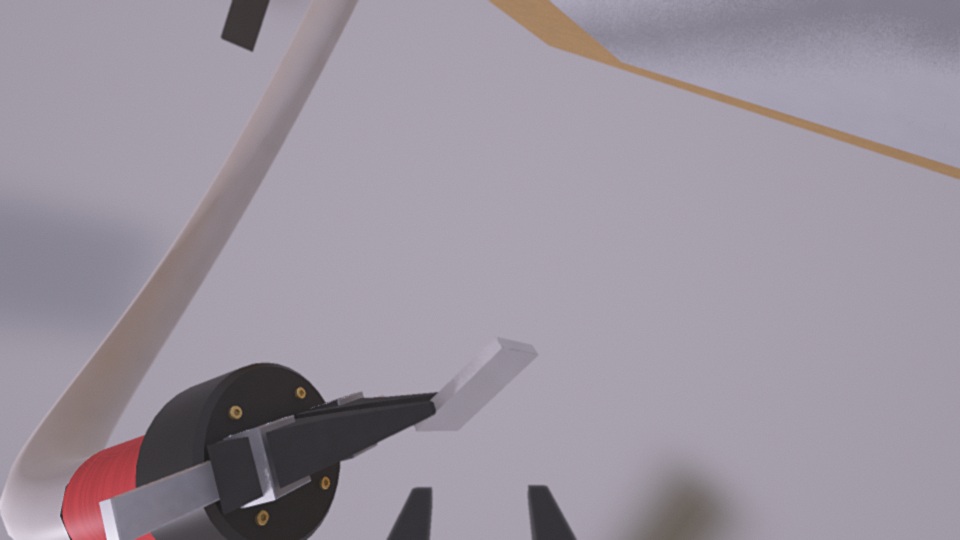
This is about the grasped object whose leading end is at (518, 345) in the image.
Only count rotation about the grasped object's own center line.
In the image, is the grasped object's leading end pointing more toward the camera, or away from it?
Toward

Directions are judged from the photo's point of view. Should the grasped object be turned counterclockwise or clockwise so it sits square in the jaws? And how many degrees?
19.7° counterclockwise

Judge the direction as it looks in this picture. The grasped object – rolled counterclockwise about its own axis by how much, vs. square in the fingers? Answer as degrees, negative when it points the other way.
-19.7
